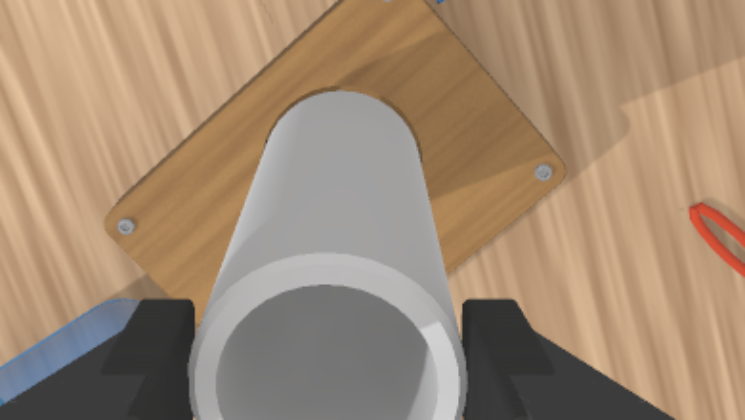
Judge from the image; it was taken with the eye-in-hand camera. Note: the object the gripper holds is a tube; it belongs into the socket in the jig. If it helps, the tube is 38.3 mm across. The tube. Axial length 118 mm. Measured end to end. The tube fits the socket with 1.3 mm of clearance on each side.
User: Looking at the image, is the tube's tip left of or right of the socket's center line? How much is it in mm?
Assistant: left, 0.1 mm
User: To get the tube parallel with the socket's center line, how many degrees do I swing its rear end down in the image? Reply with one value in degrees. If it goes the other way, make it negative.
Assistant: 0
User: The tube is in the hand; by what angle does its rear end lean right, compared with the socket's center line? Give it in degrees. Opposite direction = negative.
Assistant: 0
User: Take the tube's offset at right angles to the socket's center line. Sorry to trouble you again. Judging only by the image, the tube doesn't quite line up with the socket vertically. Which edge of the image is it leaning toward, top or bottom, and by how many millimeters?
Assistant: Top, 1.7 mm
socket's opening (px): (342, 164)
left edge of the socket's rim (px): (262, 164)
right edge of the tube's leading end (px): (419, 168)
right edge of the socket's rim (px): (422, 165)
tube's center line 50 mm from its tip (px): (337, 231)
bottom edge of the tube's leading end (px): (341, 242)
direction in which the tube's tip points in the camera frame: [0.03, -0.28, 0.96]
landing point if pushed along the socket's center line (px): (342, 158)
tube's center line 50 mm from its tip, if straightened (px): (337, 231)
